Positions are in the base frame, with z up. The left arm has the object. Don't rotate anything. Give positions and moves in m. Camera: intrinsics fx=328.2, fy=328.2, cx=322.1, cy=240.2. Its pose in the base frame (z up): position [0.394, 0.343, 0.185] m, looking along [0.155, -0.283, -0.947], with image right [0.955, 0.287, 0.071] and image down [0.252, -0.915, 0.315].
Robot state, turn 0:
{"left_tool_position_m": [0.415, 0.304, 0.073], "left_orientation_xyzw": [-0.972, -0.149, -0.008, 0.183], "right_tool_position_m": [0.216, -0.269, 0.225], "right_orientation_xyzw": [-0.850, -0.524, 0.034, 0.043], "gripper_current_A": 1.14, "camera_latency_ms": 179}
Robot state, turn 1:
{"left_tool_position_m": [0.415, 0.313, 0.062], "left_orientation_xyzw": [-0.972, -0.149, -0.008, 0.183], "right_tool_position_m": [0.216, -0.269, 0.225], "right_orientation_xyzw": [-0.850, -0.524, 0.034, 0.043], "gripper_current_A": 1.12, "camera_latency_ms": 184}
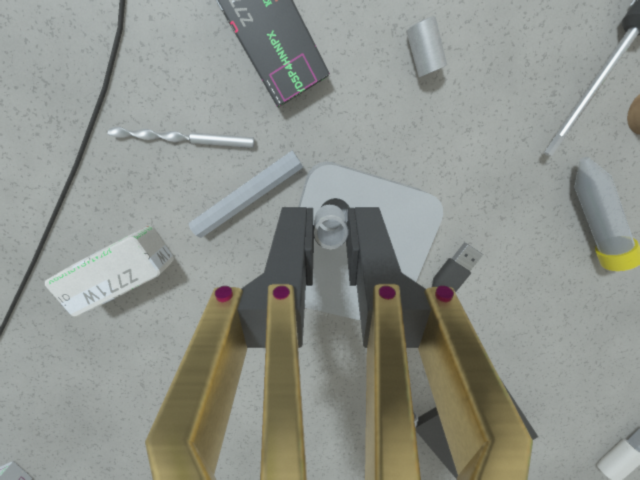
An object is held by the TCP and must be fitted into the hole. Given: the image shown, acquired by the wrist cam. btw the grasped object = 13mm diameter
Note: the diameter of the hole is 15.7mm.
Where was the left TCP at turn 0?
[0.415, 0.304, 0.073]
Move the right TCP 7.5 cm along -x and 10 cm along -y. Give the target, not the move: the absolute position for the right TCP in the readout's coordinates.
[0.141, -0.369, 0.225]
